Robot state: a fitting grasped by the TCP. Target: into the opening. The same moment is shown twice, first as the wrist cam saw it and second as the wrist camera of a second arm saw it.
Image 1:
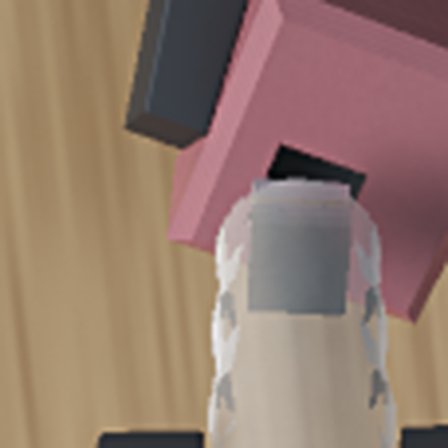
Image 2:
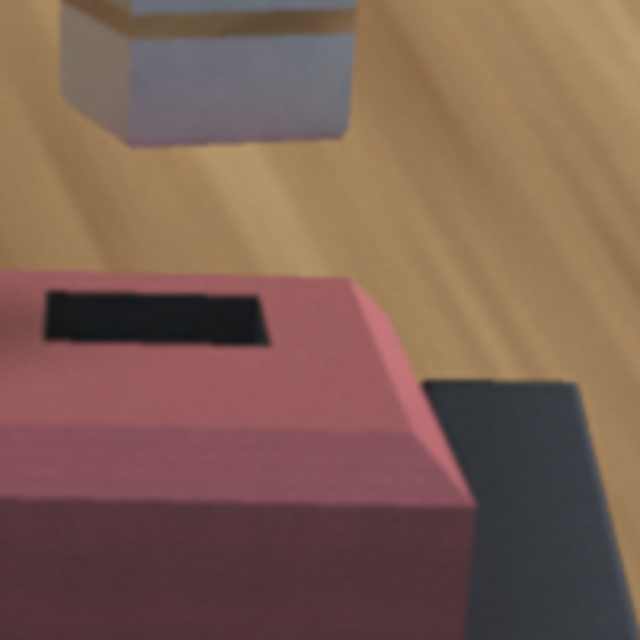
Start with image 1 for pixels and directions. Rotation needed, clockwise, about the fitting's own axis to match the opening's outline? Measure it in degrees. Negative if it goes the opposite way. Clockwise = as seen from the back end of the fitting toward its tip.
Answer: +17.8

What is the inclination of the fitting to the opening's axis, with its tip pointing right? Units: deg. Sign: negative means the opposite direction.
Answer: -0.8

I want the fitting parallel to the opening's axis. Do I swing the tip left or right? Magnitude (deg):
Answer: right, 0.8°

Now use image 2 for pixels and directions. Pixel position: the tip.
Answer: [199, 121]

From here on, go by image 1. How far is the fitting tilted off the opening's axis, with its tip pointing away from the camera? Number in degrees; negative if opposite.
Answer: +2.5

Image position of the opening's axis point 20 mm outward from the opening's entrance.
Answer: [306, 309]

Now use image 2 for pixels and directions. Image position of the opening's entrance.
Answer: [154, 317]

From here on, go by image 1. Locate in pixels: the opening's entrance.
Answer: [306, 198]

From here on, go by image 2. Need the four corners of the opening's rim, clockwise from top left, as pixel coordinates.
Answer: [46, 290], [259, 294], [272, 347], [41, 342]

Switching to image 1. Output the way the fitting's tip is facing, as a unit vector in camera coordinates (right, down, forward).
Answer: [-0.02, -0.61, 0.79]

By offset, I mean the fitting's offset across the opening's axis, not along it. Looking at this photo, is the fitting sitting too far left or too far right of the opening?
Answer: It's sitting too far left.

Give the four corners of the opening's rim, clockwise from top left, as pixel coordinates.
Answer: [279, 142], [368, 174], [332, 251], [245, 221]

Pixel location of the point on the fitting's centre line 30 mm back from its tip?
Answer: [301, 396]

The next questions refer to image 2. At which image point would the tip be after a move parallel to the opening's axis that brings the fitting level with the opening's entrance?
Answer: [192, 327]

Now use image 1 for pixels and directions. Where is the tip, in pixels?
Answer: [297, 222]

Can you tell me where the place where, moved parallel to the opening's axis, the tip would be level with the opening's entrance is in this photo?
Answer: [298, 179]

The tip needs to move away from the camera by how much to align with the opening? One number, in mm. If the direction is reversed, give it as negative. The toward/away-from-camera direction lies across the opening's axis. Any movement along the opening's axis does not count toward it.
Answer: +2.1

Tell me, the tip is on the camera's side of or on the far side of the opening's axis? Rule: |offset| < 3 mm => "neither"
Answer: neither

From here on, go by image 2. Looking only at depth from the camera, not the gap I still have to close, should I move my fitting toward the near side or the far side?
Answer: Toward the far side.

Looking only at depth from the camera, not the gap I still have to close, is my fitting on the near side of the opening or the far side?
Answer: It's on the near side.
